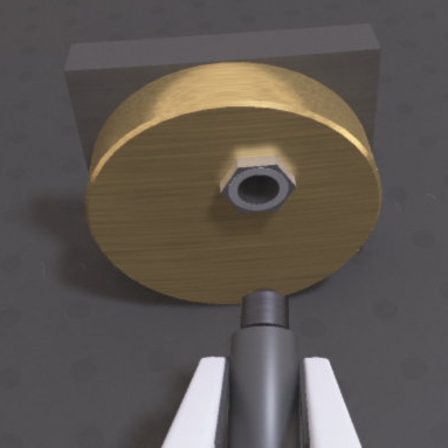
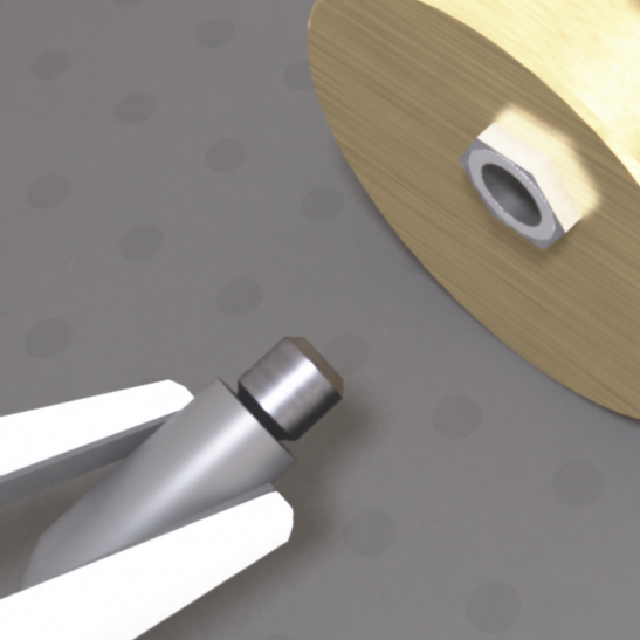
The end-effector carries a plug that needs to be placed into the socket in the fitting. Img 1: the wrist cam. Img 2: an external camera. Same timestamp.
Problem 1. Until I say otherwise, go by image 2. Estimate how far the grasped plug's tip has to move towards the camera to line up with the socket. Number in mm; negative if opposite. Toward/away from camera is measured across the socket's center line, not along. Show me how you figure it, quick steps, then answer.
Image 2: tip at [323, 358], socket at [511, 195]
Image 1: tip at [265, 295], socket at [258, 189]
Let g be the gap along the axis, d the offset away from image 2's camera, and s the offset downward in image 2
s ≈ -1.2 mm
In image 2 it looks 40.4 mm out along the axis: 0.92 g + 0.4 d = 40.4
In image 1 it looks -2.1 mm across the axis (right is positive): -0.56 d + 0.83 s = -2.1
Solving: g = 43.1 mm, d = 2.0 mm
=> 2.0
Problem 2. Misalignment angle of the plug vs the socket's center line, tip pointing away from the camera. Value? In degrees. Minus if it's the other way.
-12
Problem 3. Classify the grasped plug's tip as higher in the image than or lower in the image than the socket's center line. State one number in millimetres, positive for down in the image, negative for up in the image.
-1.2
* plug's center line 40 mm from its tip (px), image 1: [263, 425]
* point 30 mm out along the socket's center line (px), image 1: [267, 258]
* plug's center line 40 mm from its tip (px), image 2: [129, 535]
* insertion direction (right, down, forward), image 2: [0.65, -0.63, 0.42]
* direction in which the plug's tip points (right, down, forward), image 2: [0.71, -0.67, 0.23]
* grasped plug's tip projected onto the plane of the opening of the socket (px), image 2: [503, 193]
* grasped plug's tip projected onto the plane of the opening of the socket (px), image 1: [252, 192]
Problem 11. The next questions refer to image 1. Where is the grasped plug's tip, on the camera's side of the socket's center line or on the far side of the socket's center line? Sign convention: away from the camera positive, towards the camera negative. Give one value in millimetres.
1.0
